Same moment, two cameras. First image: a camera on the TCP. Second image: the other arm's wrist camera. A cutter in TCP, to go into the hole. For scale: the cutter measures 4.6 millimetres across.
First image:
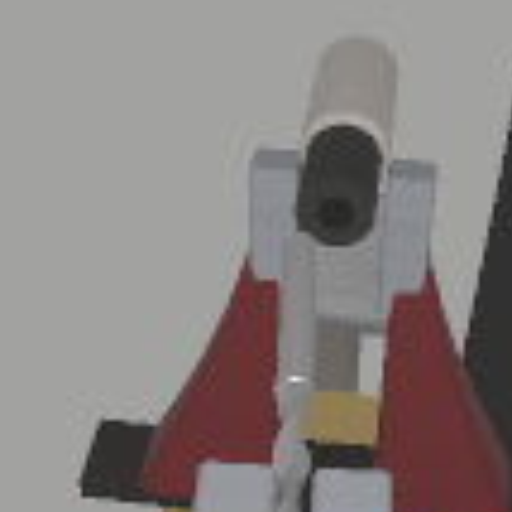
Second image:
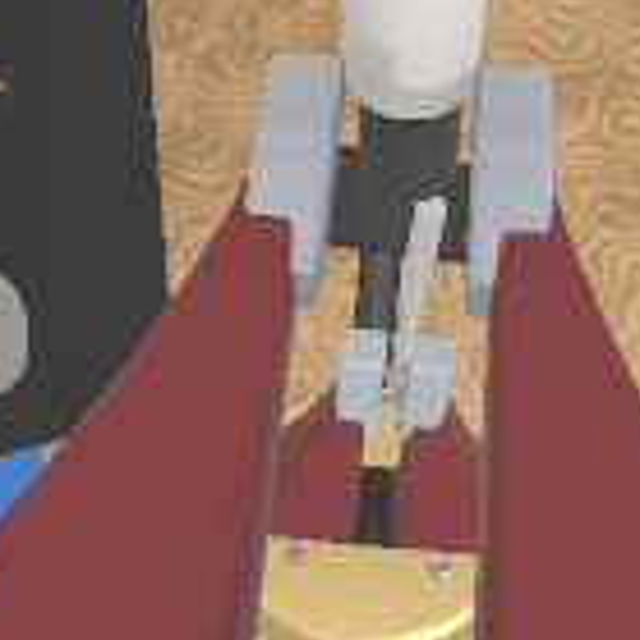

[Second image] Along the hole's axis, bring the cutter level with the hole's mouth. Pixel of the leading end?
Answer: [437, 115]

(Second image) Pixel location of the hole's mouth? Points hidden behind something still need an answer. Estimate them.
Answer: [408, 162]

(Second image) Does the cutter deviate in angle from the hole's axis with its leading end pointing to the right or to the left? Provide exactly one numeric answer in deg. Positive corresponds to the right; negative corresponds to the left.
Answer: +5

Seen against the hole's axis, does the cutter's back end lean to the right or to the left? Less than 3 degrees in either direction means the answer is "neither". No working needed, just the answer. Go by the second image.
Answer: left

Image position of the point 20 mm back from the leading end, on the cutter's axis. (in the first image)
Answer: [296, 340]

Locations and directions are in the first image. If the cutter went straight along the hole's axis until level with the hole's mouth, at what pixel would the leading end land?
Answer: [315, 165]

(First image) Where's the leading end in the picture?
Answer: [300, 243]

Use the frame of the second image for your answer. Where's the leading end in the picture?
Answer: [432, 204]

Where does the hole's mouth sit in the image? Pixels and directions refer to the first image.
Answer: [335, 213]

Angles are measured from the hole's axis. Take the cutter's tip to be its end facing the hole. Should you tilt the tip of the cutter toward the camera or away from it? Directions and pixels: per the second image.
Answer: toward

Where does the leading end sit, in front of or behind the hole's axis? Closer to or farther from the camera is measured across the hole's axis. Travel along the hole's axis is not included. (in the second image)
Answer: behind

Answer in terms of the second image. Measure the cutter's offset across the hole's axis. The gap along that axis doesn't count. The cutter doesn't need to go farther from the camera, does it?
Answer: No, it doesn't.

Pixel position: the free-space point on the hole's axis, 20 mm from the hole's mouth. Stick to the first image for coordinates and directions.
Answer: [323, 289]

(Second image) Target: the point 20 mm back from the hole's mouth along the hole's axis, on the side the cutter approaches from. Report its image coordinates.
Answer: [405, 245]

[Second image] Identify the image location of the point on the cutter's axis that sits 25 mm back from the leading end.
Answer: [412, 293]

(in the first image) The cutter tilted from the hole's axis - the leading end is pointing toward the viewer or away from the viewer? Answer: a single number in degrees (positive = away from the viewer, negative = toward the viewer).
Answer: -2

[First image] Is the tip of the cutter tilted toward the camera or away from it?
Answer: toward
